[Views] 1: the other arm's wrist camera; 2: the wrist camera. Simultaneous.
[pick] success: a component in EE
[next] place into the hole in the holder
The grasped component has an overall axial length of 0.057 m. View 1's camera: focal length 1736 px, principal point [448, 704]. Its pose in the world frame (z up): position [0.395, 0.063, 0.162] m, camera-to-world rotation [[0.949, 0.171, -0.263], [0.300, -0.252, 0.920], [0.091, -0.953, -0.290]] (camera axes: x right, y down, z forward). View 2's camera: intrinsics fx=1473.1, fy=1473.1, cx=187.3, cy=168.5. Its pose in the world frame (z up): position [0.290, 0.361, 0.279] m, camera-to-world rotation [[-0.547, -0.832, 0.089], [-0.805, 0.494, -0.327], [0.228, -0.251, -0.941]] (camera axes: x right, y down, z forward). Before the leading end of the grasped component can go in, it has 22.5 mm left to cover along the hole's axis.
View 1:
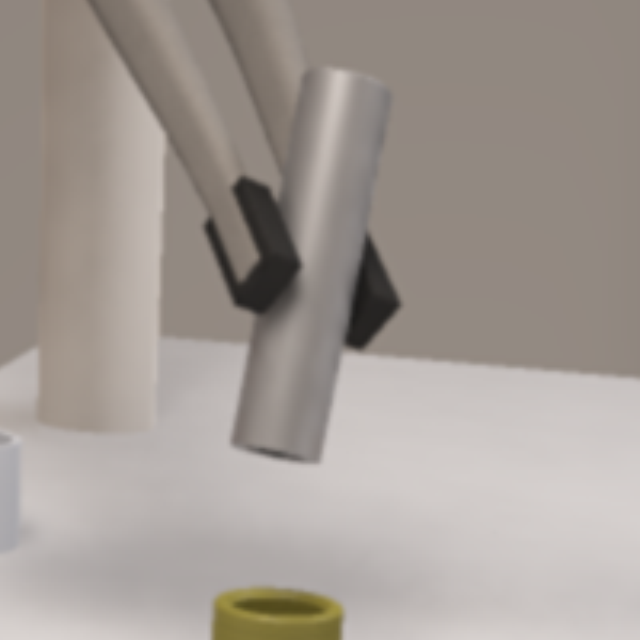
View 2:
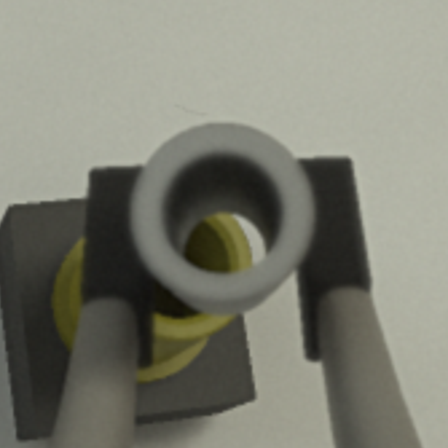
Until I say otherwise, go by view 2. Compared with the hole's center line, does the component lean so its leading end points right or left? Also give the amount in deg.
Right, 14.6°
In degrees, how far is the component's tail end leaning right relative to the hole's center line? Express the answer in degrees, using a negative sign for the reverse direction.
-14.6
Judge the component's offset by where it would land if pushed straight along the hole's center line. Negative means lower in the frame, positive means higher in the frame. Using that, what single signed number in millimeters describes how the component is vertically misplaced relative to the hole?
-3.3 mm
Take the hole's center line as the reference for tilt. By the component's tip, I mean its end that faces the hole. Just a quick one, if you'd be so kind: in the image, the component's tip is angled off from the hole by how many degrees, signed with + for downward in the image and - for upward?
-8.4°
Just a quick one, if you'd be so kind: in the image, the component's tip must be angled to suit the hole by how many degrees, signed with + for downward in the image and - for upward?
+8.4°
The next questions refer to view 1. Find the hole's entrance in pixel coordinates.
[279, 602]
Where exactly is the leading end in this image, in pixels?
[275, 454]
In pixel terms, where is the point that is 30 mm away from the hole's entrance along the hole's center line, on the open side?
[291, 407]
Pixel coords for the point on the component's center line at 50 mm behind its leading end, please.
[339, 129]
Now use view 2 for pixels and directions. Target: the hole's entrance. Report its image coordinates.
[178, 263]
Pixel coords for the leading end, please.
[224, 254]
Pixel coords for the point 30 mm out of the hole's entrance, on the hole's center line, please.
[239, 211]
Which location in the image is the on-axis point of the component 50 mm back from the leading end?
[222, 219]
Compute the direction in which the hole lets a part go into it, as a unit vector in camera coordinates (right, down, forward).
[-0.23, 0.25, 0.94]
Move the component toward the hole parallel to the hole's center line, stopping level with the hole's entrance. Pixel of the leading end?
[180, 288]
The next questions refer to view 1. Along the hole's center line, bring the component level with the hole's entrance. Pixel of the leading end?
[266, 597]
